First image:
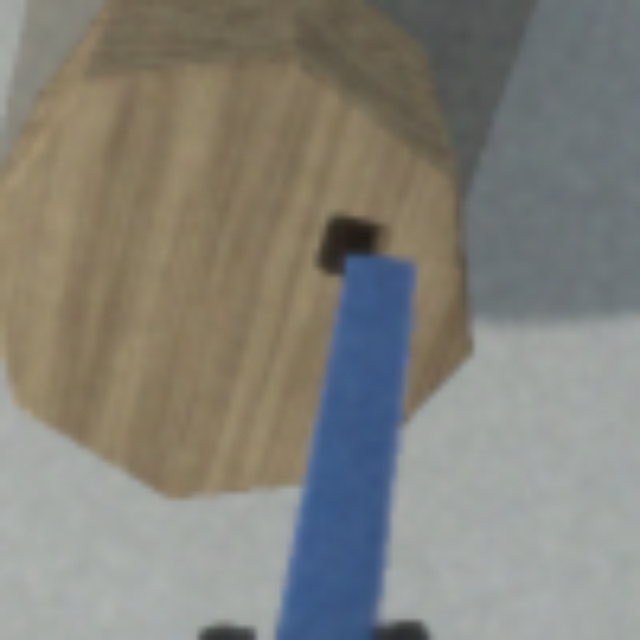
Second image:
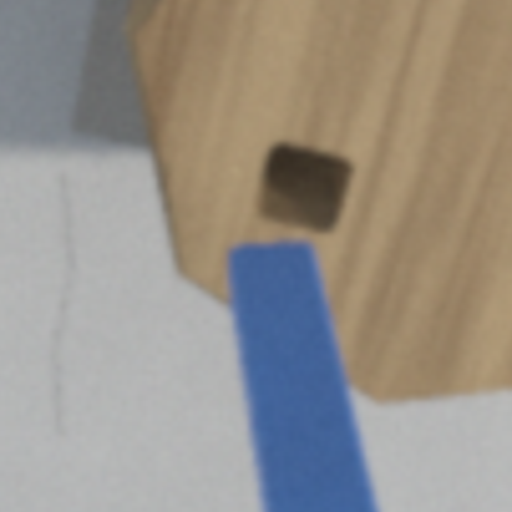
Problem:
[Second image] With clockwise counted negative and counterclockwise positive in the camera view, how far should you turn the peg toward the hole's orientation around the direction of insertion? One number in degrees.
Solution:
-16°
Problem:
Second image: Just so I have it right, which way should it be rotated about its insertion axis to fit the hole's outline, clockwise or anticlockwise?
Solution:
Clockwise
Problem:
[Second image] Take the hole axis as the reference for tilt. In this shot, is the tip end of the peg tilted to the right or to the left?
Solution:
It's tilted to the left.
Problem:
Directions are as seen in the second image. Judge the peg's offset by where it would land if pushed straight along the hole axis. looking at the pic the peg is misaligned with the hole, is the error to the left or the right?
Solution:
to the left
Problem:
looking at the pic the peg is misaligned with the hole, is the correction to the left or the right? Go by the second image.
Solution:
to the right
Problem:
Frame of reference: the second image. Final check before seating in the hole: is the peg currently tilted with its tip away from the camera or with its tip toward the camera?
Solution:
It is tilted with its tip 3° away from the camera.
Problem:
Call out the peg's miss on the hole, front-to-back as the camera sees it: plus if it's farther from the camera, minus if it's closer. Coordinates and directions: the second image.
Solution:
+2.3 mm
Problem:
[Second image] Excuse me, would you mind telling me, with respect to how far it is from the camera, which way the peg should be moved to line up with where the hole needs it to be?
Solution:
Nearer the camera
